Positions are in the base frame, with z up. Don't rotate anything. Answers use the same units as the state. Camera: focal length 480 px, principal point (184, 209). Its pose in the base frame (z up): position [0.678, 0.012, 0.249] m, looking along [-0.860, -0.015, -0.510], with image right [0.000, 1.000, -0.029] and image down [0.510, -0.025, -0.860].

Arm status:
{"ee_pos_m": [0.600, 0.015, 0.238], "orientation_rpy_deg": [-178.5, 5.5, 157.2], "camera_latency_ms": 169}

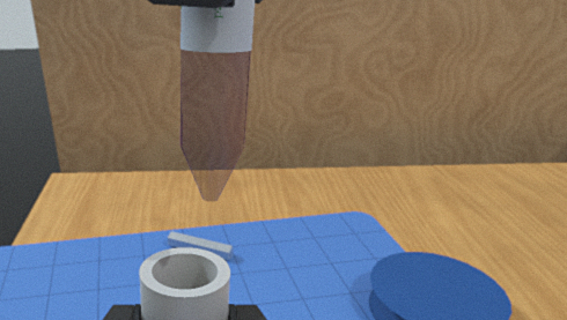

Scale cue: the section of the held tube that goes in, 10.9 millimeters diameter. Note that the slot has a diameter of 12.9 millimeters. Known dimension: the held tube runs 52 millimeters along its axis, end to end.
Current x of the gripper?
0.600 m

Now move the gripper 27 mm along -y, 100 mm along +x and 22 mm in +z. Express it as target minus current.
[0.100, -0.027, 0.022]
